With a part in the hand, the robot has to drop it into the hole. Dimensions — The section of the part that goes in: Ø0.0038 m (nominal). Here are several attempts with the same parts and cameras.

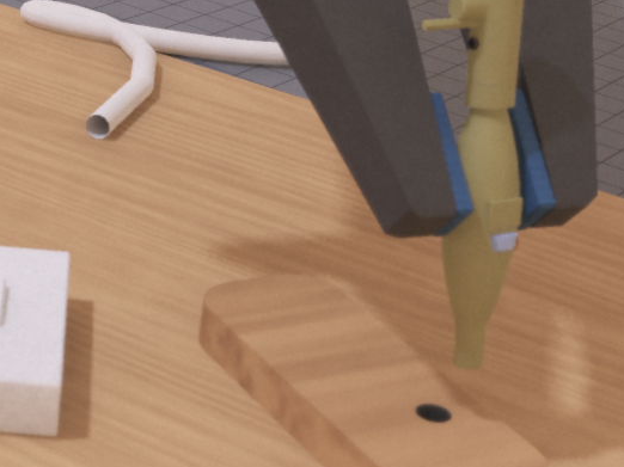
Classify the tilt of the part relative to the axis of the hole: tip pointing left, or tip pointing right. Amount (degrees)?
8° right

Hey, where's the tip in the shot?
(467, 364)

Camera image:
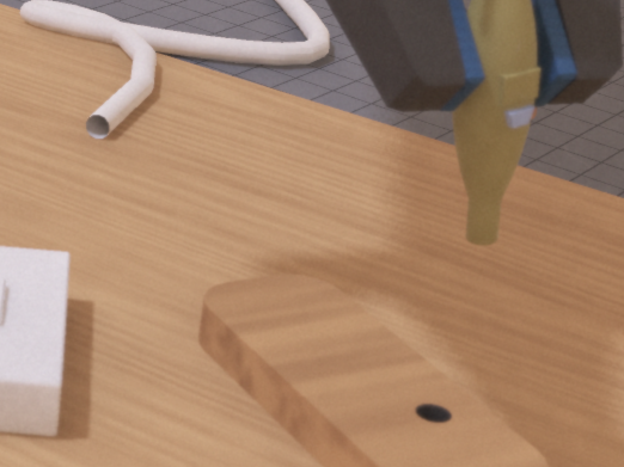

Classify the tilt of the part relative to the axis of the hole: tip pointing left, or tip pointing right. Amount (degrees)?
8° right

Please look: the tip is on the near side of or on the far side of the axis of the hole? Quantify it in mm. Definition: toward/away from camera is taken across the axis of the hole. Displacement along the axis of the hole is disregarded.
3.4 mm to the near side

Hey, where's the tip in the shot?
(481, 238)

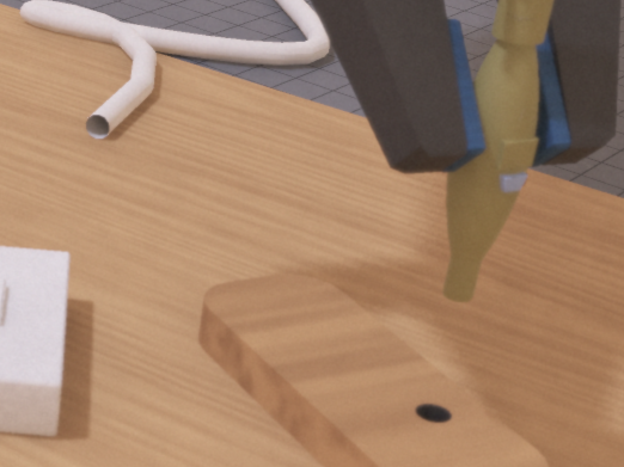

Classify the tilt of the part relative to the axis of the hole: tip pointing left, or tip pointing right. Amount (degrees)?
0°

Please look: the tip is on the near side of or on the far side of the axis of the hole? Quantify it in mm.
1.0 mm to the near side

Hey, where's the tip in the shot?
(457, 295)

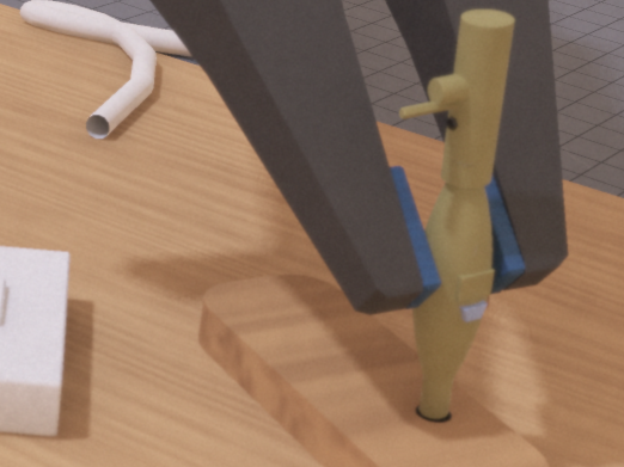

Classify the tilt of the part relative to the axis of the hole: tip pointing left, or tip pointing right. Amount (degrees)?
4° right

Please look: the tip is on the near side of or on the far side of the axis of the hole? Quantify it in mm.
0.0 mm

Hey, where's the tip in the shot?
(433, 411)

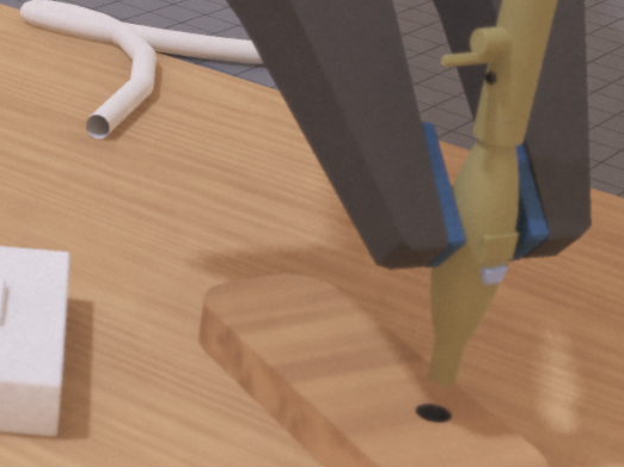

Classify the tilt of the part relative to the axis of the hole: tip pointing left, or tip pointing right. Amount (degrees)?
0°

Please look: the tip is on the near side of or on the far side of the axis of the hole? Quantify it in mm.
0.0 mm

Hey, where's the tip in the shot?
(441, 378)

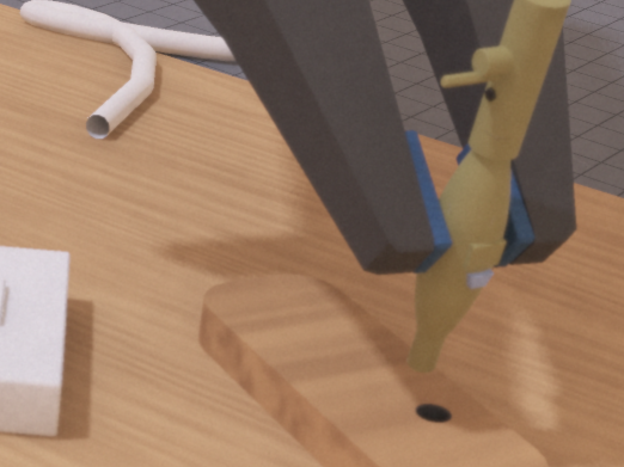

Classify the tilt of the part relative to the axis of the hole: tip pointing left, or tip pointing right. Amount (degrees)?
5° left

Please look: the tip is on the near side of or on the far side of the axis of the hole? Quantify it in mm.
3.4 mm to the far side

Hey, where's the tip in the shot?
(420, 364)

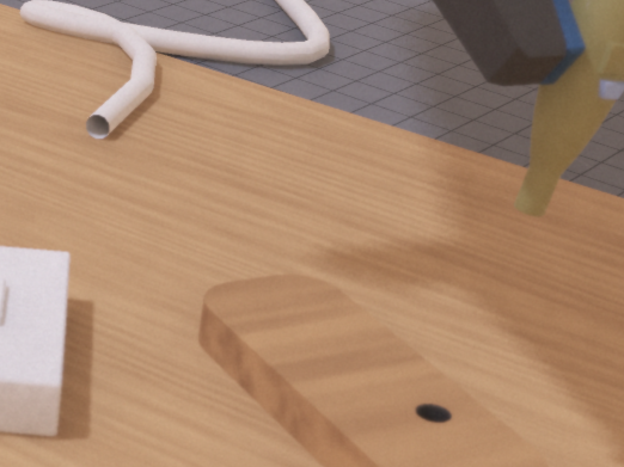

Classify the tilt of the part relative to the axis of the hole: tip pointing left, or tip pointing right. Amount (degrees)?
8° left

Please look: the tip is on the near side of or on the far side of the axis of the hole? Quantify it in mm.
0.2 mm to the near side

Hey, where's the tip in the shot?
(528, 210)

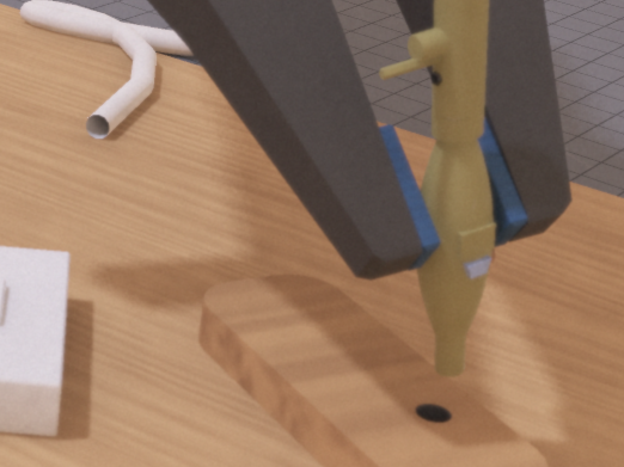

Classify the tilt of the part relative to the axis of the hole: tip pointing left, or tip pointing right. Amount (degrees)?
9° right

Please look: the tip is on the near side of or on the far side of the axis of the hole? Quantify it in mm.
0.9 mm to the near side

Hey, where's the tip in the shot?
(449, 369)
